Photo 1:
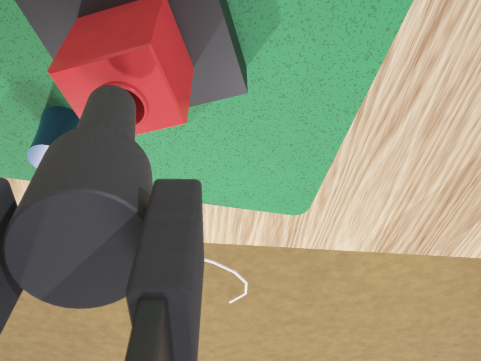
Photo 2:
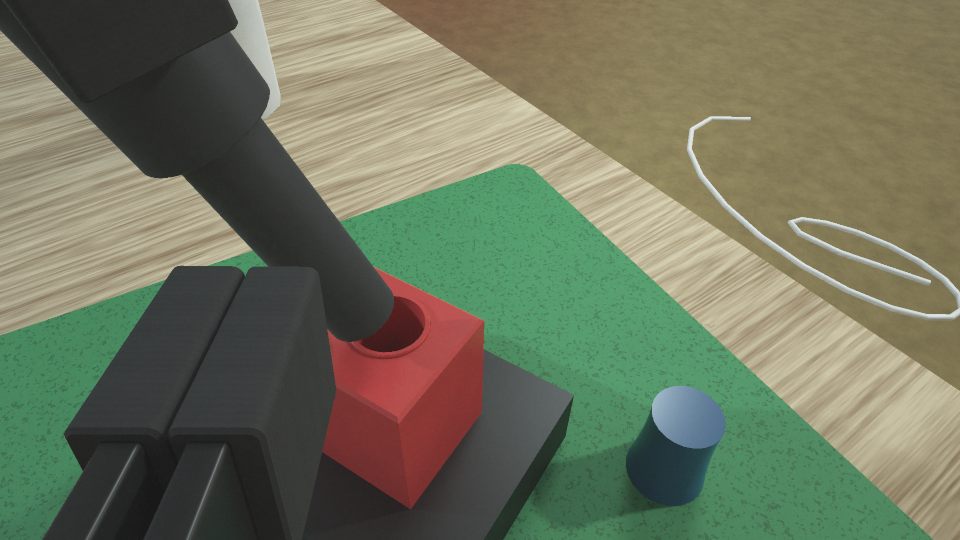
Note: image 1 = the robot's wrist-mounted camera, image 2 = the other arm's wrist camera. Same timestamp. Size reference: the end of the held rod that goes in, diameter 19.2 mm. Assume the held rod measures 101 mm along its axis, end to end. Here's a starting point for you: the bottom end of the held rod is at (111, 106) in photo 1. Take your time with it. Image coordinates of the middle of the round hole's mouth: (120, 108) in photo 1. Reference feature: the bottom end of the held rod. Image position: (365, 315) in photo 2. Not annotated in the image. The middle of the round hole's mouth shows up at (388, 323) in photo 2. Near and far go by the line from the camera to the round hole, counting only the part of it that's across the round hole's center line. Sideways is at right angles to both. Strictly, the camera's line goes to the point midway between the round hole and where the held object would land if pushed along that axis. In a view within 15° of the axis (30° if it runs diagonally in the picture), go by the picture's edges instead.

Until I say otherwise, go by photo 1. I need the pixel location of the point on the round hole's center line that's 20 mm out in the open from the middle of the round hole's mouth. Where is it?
(111, 137)
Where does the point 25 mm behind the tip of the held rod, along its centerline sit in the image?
(107, 127)
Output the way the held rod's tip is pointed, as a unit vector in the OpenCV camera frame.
[-0.20, -0.44, 0.87]
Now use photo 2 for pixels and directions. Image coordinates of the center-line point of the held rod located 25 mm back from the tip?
(315, 256)
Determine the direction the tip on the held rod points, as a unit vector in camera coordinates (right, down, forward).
[0.35, 0.62, 0.71]
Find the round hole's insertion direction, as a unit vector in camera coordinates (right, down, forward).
[-0.01, 0.71, 0.70]
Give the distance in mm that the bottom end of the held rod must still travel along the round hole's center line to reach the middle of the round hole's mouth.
9 mm
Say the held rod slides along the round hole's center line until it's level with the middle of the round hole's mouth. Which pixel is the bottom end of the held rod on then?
(368, 336)
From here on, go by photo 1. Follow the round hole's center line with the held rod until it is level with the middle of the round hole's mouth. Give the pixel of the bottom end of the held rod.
(116, 94)
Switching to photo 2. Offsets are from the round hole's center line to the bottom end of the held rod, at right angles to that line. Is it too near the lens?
Yes
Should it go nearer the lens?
No
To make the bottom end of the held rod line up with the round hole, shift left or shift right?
right
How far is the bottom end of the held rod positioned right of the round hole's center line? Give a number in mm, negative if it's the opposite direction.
-6
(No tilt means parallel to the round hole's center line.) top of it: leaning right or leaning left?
left
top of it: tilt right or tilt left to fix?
right
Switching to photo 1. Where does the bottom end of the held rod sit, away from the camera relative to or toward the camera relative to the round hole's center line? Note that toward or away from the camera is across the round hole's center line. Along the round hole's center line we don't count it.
toward
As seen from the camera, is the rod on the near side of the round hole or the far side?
near
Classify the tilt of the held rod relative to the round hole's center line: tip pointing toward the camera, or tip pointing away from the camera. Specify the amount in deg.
away, 21 deg
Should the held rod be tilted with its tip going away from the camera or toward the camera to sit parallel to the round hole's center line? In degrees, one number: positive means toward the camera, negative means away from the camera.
21
